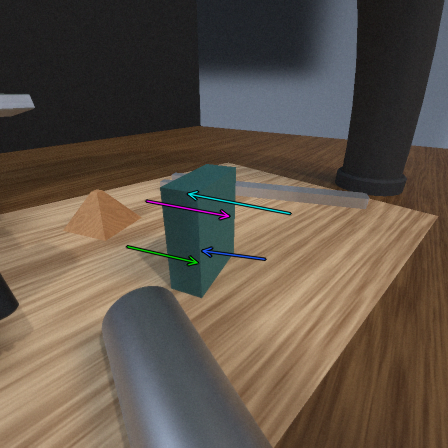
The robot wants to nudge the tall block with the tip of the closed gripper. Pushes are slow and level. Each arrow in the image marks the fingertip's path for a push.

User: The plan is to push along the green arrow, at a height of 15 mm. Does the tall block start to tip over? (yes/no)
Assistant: no
